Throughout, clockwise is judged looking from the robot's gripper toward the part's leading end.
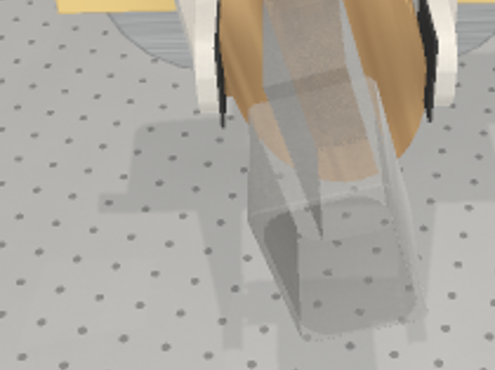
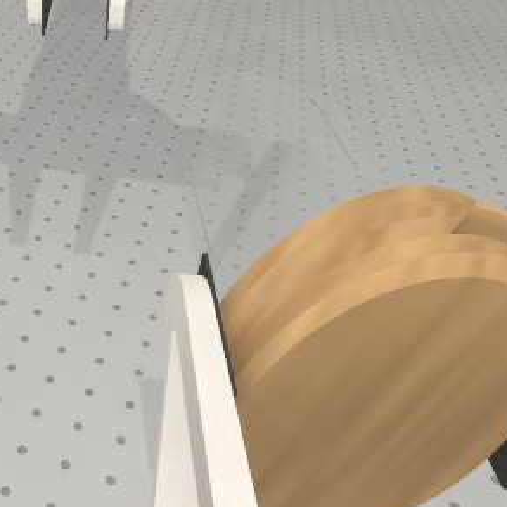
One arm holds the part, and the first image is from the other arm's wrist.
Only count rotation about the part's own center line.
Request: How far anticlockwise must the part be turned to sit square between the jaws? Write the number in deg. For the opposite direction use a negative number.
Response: 15
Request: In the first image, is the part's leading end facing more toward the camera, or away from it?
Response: Toward
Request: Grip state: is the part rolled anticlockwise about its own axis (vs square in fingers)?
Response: No
